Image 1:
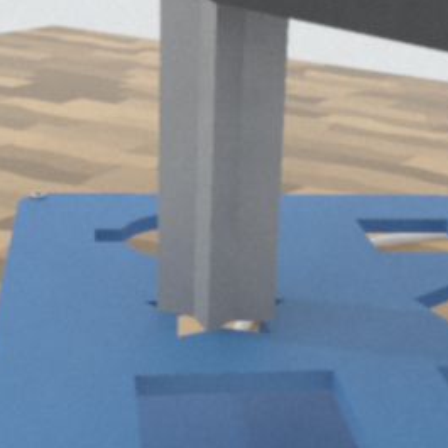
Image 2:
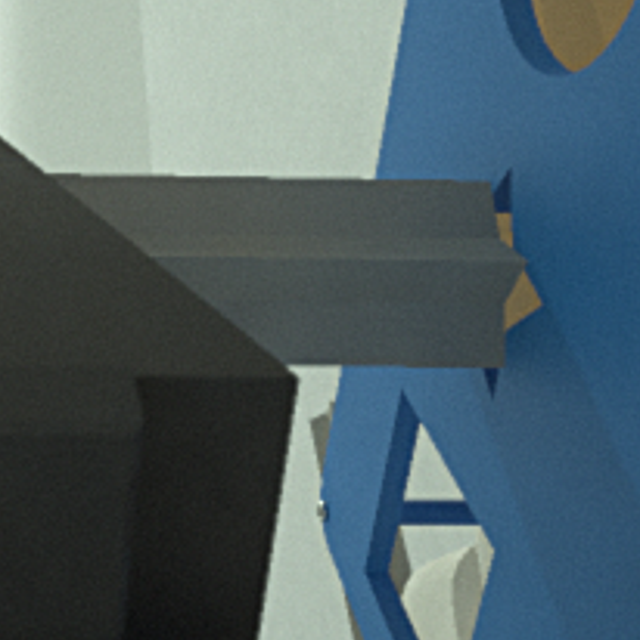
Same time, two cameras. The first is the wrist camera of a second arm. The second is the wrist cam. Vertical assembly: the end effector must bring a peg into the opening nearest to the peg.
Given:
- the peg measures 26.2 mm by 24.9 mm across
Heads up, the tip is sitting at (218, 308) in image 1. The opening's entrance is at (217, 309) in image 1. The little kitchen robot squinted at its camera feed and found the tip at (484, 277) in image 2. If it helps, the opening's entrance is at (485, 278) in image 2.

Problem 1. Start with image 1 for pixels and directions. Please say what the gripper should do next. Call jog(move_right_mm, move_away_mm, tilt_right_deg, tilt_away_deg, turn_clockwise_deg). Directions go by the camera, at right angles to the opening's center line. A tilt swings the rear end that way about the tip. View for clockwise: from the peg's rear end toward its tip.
jog(-0.2, -0.2, 0, 0, 20)
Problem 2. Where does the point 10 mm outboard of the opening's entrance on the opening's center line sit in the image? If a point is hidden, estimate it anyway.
(219, 268)
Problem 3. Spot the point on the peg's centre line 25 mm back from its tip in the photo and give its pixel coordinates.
(221, 202)
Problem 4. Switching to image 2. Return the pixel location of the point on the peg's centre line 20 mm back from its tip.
(343, 275)
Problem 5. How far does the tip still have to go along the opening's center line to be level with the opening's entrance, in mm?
0.2 mm
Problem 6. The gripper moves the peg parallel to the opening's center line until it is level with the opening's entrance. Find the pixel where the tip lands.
(485, 277)
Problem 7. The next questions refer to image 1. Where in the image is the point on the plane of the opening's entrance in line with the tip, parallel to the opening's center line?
(218, 309)
